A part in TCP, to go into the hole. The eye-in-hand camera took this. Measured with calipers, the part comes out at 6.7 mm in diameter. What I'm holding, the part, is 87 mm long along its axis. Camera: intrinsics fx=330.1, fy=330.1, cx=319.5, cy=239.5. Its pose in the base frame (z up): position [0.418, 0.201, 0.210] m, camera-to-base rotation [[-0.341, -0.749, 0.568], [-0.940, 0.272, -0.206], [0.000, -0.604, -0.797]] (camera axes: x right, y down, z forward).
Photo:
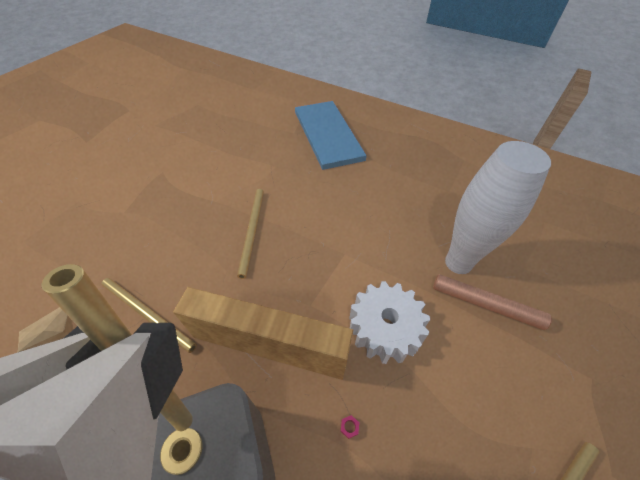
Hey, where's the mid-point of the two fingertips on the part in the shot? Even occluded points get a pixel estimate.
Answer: x=133, y=347
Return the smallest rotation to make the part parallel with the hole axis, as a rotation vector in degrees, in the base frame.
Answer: [-5, -6, 0]
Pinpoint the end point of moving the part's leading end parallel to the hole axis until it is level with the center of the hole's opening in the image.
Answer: x=198, y=429
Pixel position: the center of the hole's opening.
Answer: x=180, y=450
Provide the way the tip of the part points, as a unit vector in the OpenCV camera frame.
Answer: [-0.04, 0.70, 0.72]
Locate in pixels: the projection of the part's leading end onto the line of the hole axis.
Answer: x=162, y=444
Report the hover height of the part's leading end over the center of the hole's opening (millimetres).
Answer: 20 mm
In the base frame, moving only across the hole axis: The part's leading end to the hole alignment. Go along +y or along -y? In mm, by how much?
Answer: +y, 8 mm
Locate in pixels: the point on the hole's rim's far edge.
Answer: x=172, y=446
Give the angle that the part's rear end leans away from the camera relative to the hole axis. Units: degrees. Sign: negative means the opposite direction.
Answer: 0
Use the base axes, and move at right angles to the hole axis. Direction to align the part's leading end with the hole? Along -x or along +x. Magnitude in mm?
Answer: -x, 5 mm
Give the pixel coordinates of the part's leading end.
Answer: x=183, y=421
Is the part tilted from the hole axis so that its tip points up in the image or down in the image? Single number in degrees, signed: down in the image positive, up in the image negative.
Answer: 7
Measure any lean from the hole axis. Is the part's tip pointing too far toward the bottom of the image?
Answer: Yes
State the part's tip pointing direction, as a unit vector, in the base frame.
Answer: [-0.10, 0.08, -0.99]
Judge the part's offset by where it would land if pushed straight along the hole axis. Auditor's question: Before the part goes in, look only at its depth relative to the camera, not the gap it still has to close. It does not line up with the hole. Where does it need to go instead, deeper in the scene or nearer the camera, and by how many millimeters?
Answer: Deeper in the scene, 3 mm
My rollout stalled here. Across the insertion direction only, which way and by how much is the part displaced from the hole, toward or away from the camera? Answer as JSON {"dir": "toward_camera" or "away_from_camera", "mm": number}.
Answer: {"dir": "toward_camera", "mm": 3}
